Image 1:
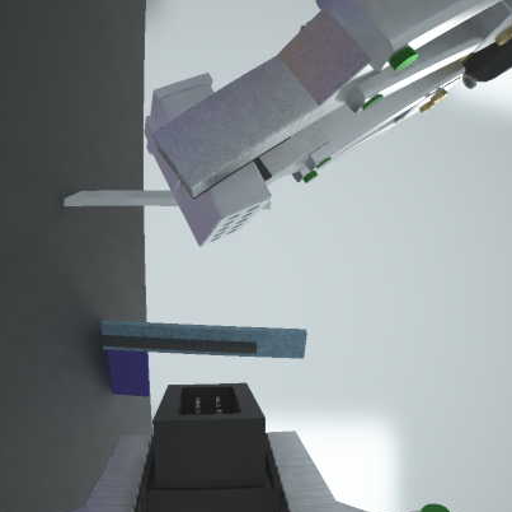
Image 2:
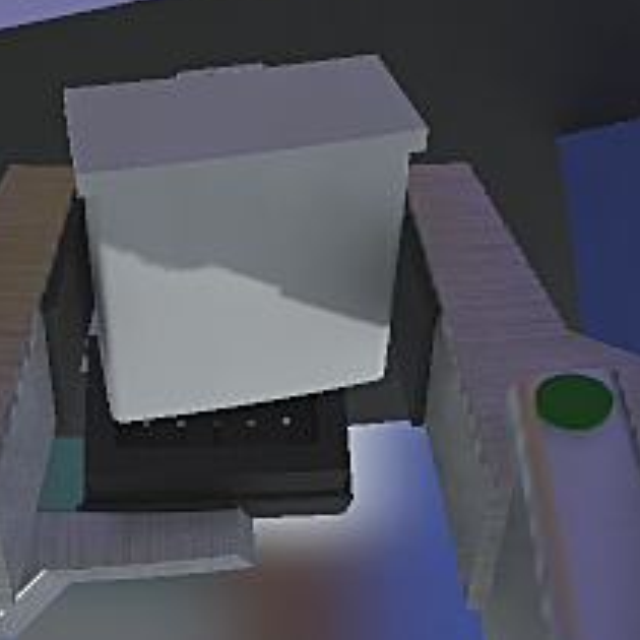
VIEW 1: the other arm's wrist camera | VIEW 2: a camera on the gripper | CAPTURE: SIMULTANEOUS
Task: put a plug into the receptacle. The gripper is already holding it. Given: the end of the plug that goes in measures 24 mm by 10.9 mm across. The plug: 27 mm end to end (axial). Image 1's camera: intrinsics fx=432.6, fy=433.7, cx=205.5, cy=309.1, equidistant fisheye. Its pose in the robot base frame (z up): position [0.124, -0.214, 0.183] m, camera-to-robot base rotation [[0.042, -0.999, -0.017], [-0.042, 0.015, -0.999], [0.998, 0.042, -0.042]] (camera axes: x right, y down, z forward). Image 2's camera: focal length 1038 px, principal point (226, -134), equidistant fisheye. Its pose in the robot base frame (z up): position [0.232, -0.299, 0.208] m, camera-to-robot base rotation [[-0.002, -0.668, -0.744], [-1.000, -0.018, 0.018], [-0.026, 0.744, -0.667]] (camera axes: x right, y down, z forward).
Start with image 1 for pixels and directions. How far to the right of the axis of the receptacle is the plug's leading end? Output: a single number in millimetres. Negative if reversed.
5.7
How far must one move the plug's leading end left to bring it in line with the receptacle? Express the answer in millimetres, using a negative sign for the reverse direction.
5.7
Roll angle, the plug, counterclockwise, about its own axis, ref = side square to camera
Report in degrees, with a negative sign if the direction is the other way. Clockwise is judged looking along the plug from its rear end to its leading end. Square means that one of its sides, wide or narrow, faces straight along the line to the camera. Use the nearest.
19
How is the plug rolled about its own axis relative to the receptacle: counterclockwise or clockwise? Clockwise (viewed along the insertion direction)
Counterclockwise
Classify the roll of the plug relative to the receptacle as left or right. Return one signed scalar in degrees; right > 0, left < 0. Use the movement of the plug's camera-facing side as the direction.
11
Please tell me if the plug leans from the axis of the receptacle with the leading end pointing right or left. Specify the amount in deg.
Right, 25°
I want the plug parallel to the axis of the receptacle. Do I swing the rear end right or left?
Right
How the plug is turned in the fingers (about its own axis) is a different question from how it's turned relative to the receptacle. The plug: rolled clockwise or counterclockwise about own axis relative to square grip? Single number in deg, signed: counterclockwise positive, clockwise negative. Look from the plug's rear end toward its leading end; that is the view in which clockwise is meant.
13
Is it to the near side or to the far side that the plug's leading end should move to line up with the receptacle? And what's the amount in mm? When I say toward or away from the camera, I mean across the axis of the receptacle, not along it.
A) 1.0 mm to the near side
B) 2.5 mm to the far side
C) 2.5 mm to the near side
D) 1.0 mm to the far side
C
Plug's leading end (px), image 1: (232, 225)
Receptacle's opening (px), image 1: (208, 398)
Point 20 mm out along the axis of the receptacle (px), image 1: (205, 296)
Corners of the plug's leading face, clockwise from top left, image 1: (221, 219), (274, 196), (240, 229), (199, 248)
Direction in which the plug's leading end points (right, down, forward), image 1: [0.44, 0.90, 0.01]
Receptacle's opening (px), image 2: (215, 404)
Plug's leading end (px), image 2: (239, 361)
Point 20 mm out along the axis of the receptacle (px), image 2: (213, 352)
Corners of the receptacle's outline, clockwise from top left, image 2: (115, 361), (314, 358), (319, 444), (113, 447)
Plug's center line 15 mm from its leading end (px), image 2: (239, 236)
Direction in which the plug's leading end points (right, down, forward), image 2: [0.00, 0.94, 0.33]
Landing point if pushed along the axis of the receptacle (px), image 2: (236, 448)
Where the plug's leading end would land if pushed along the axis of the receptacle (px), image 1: (236, 395)
